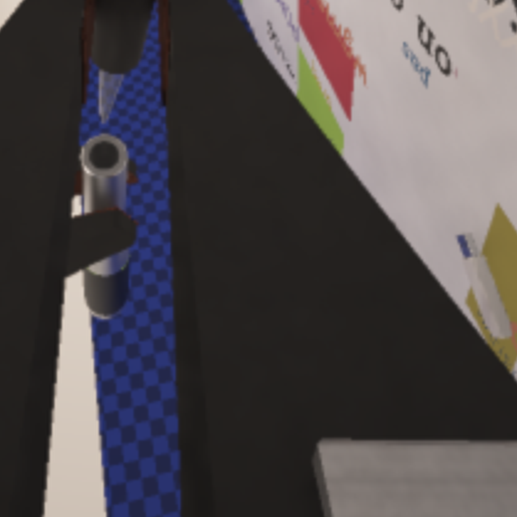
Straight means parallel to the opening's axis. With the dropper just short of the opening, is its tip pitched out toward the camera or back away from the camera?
Back away from the camera

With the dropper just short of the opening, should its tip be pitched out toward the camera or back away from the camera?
Out toward the camera

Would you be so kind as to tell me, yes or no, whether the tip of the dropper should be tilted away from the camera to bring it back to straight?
No

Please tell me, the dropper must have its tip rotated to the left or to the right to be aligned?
To the right.

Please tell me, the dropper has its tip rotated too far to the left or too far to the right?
Too far to the left.

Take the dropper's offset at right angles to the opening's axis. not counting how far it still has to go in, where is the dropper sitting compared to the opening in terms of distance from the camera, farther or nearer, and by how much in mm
farther, 4.0 mm

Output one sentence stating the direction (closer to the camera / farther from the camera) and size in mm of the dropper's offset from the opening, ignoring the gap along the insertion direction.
The dropper is 4.0 mm farther from the camera.

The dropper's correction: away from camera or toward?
Toward the camera.
